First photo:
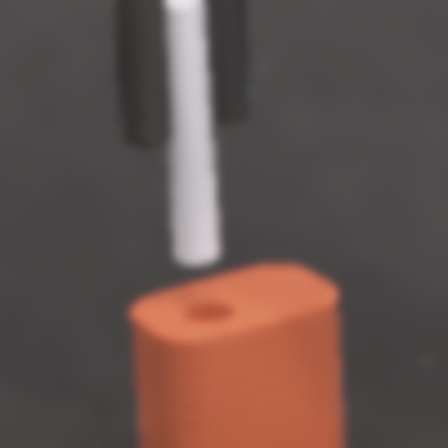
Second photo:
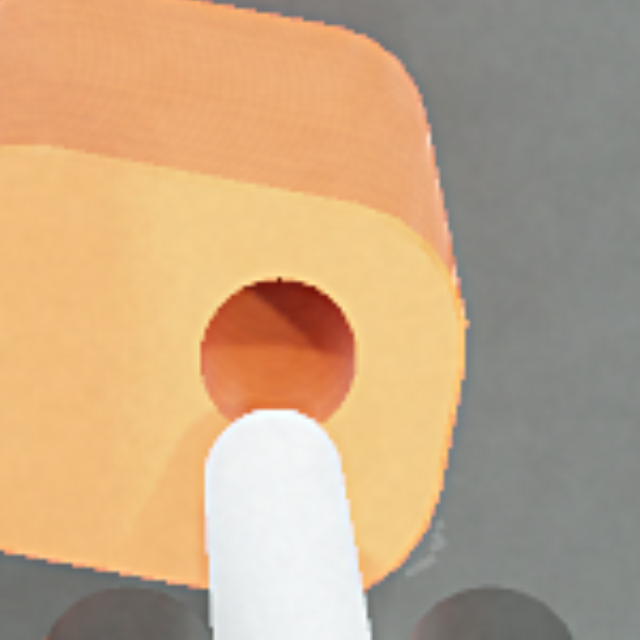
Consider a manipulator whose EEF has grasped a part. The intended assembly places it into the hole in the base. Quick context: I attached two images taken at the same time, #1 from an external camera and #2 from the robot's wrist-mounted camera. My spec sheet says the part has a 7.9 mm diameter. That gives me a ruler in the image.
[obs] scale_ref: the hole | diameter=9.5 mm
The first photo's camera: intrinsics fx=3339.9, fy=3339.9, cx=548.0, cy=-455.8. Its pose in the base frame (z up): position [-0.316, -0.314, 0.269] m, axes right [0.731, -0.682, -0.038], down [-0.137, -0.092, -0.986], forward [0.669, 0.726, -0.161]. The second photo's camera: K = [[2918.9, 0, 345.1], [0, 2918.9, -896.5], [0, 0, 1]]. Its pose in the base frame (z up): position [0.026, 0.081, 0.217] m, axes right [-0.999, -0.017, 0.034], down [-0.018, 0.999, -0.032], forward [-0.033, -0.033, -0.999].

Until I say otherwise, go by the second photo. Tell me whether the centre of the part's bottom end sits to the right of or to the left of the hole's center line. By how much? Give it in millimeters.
left, 0.5 mm
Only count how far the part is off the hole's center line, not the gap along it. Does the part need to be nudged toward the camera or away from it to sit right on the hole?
Toward it
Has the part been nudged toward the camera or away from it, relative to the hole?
Away from it
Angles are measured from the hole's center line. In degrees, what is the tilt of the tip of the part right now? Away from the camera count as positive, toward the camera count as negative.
+2°
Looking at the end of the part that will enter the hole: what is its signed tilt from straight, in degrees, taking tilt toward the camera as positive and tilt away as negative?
-2°
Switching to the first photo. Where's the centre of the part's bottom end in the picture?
[197, 254]
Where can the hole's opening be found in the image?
[208, 312]
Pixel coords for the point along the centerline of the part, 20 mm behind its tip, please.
[190, 150]
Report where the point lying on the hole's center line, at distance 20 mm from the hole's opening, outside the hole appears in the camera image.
[202, 206]
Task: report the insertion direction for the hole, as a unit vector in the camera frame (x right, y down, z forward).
[0.04, 0.99, 0.16]
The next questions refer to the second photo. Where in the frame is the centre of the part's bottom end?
[273, 480]
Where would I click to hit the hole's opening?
[278, 358]
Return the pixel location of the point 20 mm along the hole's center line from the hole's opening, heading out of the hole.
[282, 506]
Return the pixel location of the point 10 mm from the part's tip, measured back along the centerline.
[281, 555]
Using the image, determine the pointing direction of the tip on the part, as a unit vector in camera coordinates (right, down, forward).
[-0.07, 0.07, 1.00]
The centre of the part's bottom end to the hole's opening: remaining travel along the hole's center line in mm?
10.1 mm
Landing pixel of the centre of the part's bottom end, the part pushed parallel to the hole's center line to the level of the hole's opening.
[271, 406]
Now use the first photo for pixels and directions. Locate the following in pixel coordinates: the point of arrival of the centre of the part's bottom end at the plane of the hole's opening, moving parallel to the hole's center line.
[200, 308]
